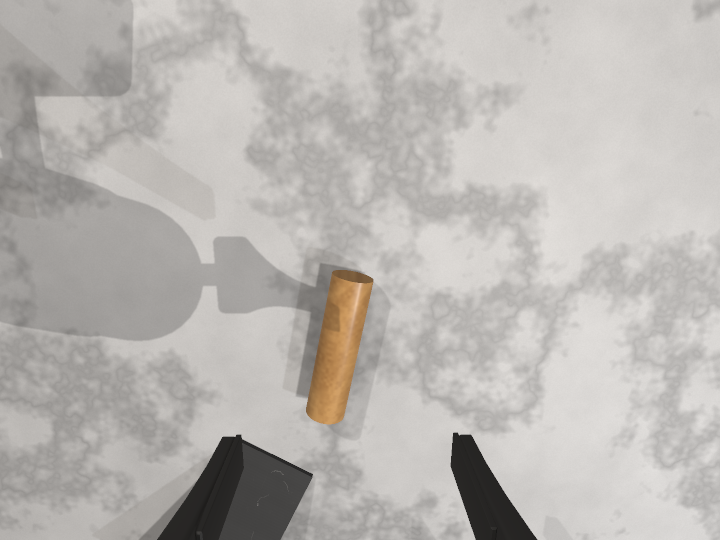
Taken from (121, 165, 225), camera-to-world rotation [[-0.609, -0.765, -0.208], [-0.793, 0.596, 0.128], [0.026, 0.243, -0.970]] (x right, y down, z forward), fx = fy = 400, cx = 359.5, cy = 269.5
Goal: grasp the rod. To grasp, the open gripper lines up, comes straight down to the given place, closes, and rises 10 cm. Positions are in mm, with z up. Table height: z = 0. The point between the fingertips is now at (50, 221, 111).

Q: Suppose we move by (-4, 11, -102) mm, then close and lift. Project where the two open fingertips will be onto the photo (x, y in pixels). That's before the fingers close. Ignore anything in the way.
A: (278, 346) and (396, 345)

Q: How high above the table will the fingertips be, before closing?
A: 9 mm

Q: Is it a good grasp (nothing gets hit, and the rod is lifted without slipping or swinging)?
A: Yes.
